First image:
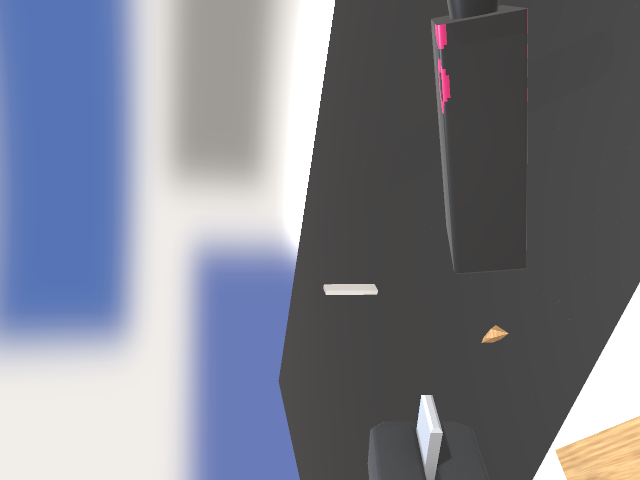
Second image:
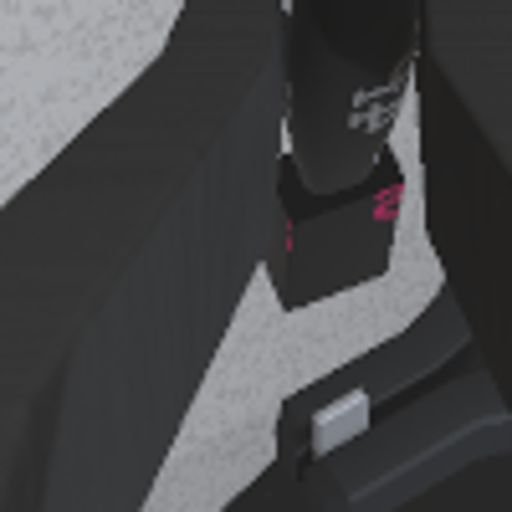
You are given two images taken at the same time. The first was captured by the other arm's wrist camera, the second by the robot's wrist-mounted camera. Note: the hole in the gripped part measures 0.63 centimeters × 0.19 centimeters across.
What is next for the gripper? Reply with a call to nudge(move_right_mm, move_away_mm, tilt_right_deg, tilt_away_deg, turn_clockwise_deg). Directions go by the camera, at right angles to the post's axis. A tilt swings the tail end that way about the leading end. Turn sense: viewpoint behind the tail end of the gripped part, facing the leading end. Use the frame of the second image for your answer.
nudge(1.2, -2.1, -3, 10, -9)
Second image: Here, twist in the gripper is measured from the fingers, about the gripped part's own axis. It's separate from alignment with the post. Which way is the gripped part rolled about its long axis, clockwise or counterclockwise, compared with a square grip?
Counterclockwise
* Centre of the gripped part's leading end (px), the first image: [482, 246]
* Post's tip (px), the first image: [431, 411]
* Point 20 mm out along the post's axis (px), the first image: [453, 272]
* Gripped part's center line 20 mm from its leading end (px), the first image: [473, 29]
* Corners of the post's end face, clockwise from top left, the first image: [421, 393], [432, 393], [443, 430], [430, 430]
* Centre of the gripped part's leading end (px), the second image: [324, 265]
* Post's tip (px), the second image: [339, 404]
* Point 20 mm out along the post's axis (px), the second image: [337, 302]
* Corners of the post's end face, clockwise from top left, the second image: [312, 413], [360, 384], [367, 395], [319, 424]
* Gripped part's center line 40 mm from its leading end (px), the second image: [347, 69]
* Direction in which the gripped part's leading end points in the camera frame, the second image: [-0.06, 0.56, 0.83]
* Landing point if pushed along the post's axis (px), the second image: [327, 385]
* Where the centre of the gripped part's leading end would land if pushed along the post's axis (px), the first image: [451, 411]
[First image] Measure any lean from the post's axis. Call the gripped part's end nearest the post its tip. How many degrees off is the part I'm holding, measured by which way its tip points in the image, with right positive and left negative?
11°
